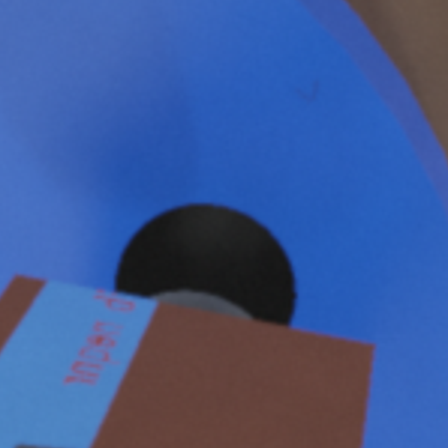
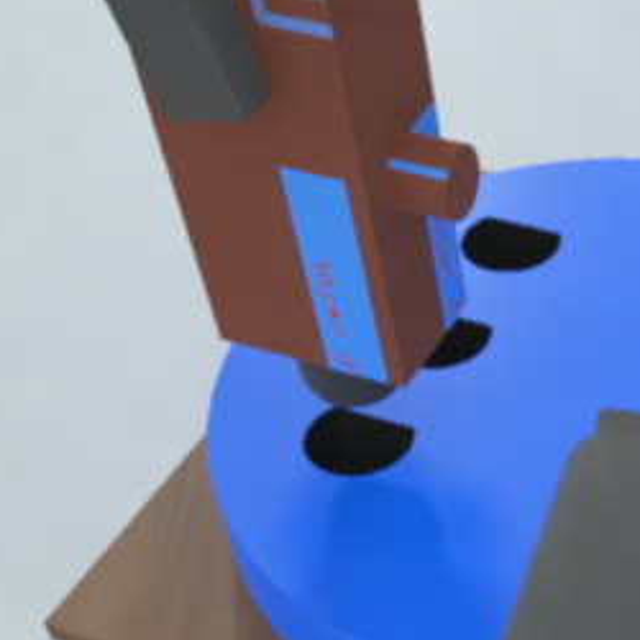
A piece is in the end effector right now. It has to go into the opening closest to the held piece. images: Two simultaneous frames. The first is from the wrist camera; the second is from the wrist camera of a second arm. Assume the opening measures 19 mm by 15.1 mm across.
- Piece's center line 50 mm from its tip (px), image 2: (292, 101)
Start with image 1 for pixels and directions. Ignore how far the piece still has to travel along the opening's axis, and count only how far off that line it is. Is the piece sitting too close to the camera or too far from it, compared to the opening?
Too far
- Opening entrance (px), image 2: (359, 437)
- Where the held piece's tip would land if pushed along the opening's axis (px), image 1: (205, 332)
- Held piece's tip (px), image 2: (357, 376)
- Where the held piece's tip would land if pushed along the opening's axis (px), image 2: (367, 419)
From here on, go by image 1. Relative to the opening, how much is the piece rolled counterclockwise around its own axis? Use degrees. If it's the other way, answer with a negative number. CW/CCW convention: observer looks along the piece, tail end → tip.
1
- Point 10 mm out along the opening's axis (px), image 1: (190, 329)
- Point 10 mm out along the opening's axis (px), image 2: (348, 390)
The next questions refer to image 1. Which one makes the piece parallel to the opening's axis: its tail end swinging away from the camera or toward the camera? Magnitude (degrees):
Away, 1 degree
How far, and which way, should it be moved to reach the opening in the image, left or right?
1.5 mm left
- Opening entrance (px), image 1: (204, 292)
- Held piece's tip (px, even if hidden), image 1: (192, 367)
